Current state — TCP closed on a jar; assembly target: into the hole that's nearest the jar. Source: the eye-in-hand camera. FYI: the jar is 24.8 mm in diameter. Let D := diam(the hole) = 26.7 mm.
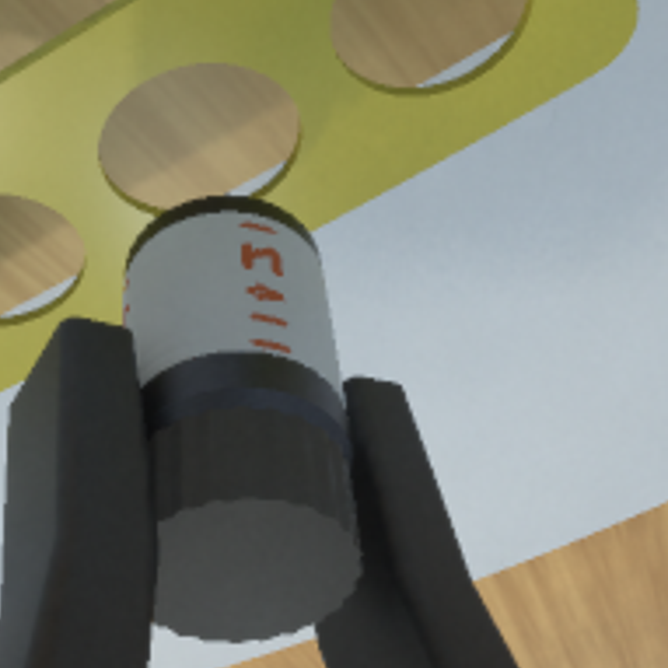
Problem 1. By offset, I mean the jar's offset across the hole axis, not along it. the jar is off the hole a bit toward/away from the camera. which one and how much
away, 9.2 mm

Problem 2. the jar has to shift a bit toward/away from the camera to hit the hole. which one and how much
toward, 9.2 mm

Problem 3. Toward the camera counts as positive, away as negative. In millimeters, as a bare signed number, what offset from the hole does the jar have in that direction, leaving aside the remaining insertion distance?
-9.2

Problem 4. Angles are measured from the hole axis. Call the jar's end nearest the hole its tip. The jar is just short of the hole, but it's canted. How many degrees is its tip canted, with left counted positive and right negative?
-5°

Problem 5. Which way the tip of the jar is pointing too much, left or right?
It points too much to the right.

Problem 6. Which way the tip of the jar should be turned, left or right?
It should be turned to the left.

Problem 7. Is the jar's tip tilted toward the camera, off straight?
No.

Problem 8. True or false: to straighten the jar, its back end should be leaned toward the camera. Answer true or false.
false
